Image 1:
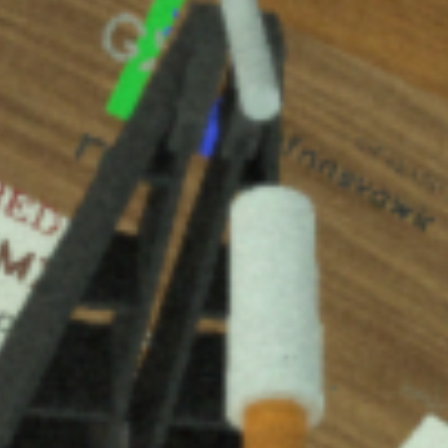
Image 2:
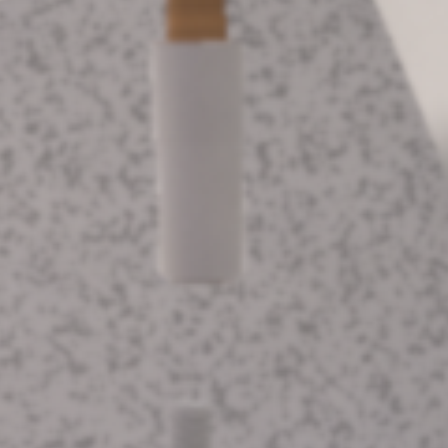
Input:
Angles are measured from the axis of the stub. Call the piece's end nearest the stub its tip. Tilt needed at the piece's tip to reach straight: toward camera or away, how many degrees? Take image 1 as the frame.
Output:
Away, 9.4°

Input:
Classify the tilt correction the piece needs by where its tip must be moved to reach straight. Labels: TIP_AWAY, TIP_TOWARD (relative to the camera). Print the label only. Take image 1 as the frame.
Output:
TIP_AWAY

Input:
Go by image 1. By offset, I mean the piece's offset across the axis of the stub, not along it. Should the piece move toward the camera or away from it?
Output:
toward

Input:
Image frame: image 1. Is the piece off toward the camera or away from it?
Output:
away

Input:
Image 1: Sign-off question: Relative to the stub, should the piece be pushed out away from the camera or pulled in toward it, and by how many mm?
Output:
In toward the camera, 4.0 mm

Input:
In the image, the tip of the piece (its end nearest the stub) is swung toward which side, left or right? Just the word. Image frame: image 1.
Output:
right

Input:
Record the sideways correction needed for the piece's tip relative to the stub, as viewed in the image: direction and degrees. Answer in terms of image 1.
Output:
Left, 7.6°

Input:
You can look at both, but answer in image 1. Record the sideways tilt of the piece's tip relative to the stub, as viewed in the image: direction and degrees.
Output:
Right, 7.6°

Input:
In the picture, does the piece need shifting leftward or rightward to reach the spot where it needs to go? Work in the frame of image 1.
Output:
It needs shifting rightward.
